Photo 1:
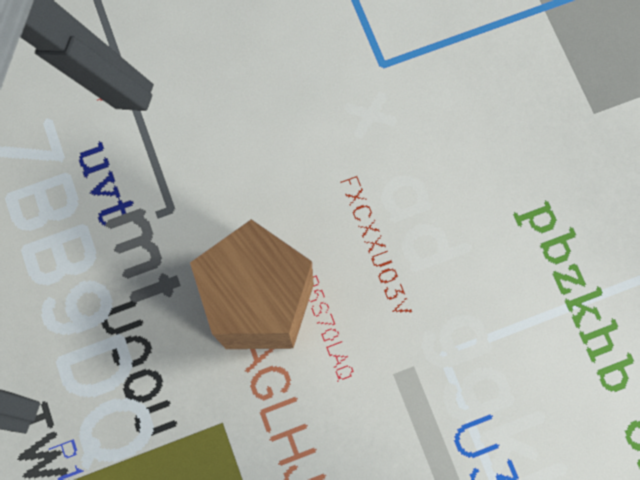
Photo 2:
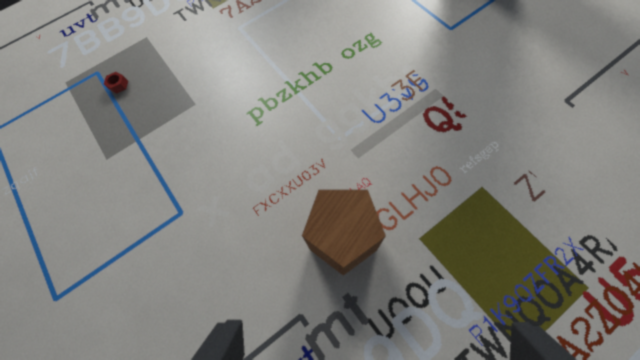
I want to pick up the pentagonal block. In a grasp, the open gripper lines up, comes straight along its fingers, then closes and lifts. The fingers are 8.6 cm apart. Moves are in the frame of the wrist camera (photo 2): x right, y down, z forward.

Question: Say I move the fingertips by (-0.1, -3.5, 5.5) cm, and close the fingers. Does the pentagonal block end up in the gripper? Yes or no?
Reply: Yes
